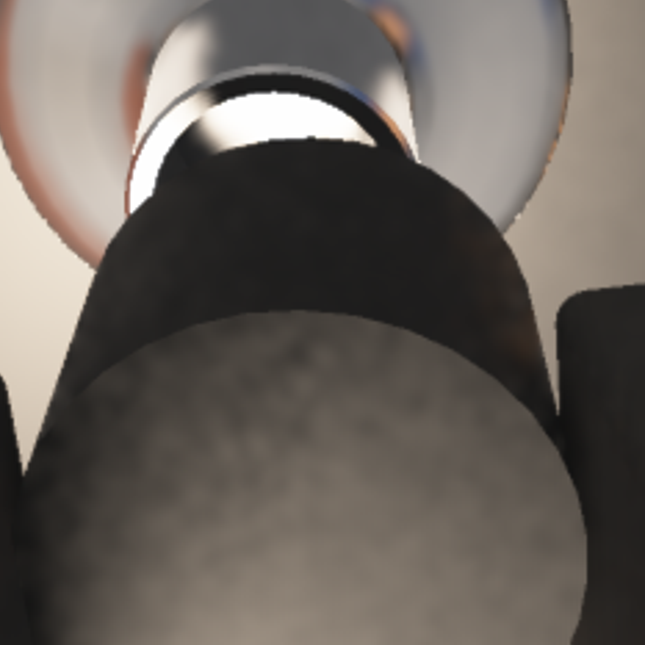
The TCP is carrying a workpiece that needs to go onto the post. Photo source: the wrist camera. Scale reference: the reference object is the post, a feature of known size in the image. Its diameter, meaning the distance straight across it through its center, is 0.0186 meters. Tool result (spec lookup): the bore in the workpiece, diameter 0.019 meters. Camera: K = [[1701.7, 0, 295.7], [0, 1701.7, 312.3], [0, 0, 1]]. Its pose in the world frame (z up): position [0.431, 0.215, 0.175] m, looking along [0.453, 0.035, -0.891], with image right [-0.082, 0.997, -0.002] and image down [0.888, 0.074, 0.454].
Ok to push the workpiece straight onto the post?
Not yet. Tilt the workpiece's tail end 3° away from the camera, pivoting on its leading end. Move the workpiece 2.1 mm left. Then guide it straight on.
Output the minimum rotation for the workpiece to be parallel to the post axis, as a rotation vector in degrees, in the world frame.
[-2, 2, 0]
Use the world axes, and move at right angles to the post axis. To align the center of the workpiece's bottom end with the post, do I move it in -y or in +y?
-y
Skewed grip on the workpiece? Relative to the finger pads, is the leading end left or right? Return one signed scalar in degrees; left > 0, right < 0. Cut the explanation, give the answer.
-5
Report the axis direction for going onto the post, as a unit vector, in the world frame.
[0.00, 0.00, -1.00]
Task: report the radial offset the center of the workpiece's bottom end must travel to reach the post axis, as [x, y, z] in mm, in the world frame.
[-0.1, -2.1, 0.0]
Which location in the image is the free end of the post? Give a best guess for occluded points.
(274, 210)
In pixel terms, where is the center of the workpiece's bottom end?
(309, 349)
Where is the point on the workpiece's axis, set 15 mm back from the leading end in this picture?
(301, 495)
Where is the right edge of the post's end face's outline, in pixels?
(423, 212)
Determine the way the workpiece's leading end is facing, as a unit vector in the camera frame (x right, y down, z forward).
[0.03, -0.41, 0.91]
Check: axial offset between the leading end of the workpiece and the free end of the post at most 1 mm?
no
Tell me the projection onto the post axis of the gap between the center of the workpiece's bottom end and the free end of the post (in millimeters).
17.8 mm
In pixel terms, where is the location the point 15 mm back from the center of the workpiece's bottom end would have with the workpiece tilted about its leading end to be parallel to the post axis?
(310, 508)
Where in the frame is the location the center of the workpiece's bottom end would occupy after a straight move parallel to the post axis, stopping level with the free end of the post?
(307, 213)
